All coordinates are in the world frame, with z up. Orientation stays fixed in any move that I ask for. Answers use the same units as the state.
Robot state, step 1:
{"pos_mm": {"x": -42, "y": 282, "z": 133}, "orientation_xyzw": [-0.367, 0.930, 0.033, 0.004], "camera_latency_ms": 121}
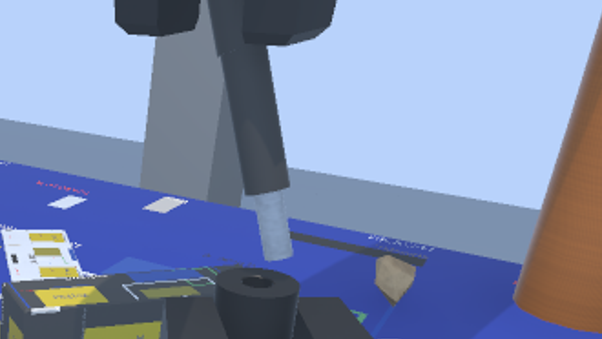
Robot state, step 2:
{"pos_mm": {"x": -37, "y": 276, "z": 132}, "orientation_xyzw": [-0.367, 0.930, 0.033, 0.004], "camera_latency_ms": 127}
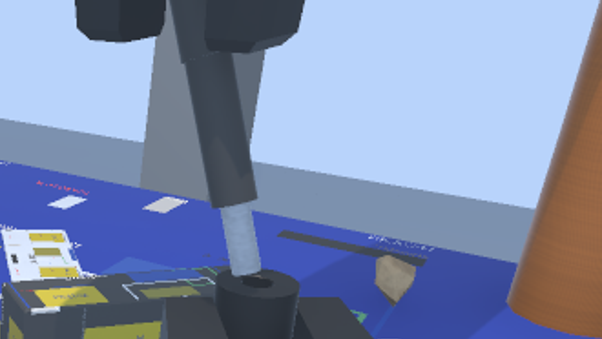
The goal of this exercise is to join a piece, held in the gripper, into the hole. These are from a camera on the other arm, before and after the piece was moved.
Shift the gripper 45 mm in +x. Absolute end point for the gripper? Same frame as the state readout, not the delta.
{"x": 8, "y": 276, "z": 132}
